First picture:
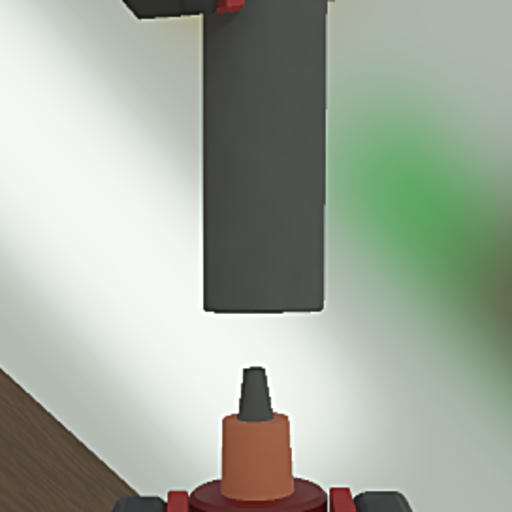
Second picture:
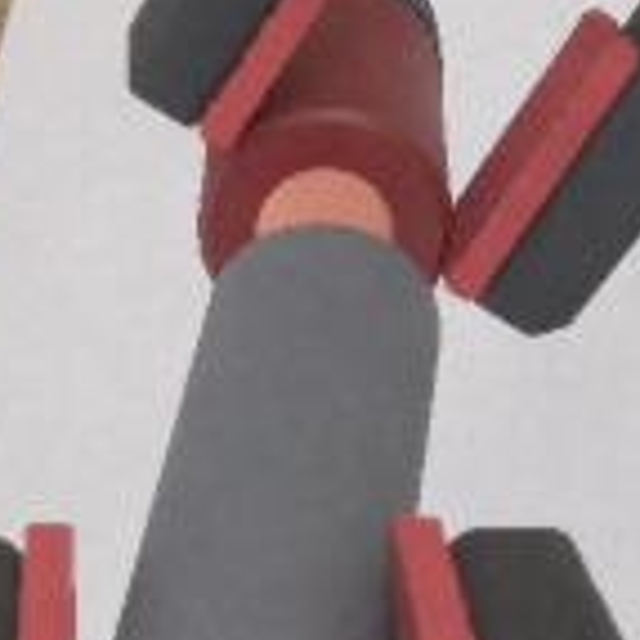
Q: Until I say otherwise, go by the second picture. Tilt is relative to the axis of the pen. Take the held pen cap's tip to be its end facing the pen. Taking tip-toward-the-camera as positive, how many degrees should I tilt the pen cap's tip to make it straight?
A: -4 degrees
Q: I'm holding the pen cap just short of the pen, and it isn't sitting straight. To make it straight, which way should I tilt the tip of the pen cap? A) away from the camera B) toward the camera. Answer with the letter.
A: A
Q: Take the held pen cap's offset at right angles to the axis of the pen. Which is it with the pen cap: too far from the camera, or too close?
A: Too close to the camera, 1.7 mm.
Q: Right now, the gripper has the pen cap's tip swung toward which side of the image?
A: Right
